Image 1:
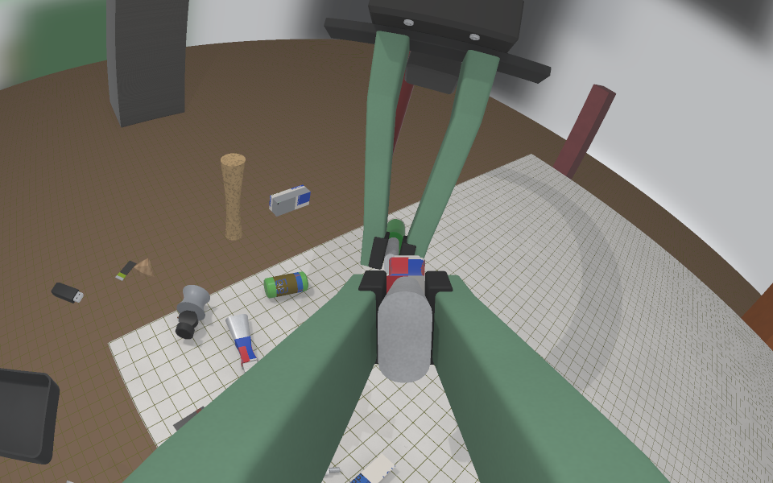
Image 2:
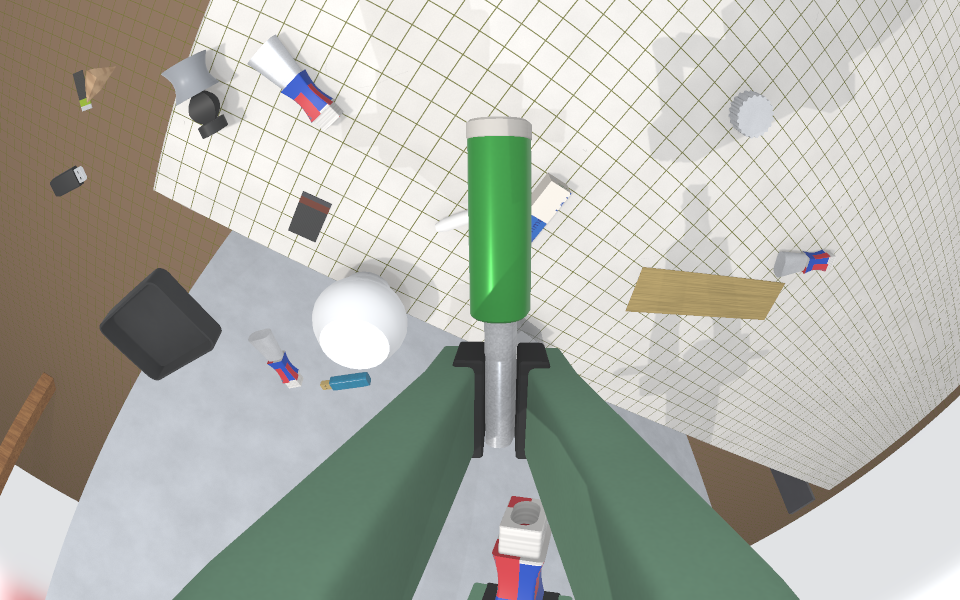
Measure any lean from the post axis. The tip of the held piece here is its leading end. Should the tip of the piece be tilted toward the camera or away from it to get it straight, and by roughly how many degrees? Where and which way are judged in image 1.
Toward the camera, 5.2°

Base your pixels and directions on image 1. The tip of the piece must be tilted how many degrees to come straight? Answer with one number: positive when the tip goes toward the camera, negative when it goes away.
+5.2°

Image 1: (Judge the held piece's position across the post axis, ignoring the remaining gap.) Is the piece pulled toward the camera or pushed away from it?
pulled

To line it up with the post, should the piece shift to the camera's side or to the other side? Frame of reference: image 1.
the other side

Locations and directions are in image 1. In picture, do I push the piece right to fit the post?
No
